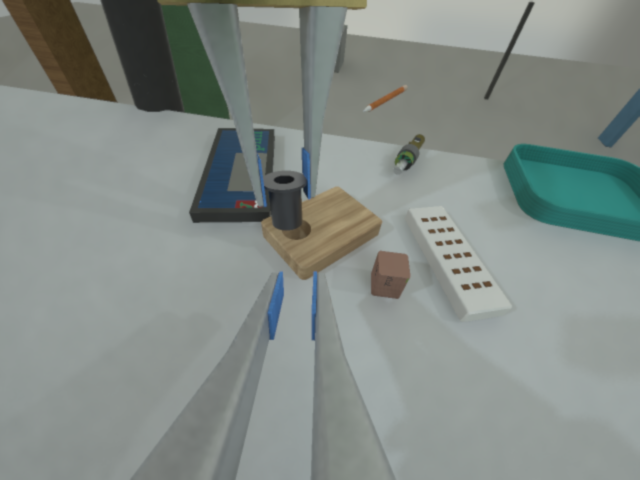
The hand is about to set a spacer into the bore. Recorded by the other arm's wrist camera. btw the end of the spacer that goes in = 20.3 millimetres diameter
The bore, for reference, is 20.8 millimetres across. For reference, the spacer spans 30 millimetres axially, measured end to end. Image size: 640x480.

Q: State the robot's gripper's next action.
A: Tilt the spacer's tail end 2 degrees right and 11 degrees toward the camera, pivoting on its lower end. Shift the spacer 6 mm right and 2 mm away from the camera. Then slide it straight in.

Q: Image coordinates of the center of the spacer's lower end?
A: [287, 221]

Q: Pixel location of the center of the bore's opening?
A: [296, 228]

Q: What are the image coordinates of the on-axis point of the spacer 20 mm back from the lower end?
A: [285, 195]

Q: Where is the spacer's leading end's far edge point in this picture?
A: [287, 214]

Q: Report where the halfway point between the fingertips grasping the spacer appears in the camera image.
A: [285, 198]

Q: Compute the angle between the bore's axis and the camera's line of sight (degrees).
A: 44

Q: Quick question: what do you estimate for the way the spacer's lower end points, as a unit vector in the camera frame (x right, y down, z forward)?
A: [0.00, 0.80, 0.60]

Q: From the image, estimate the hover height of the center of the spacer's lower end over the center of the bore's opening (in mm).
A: 9

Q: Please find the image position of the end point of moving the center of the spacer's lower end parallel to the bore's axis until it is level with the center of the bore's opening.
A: [287, 231]

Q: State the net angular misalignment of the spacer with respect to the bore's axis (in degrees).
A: 12
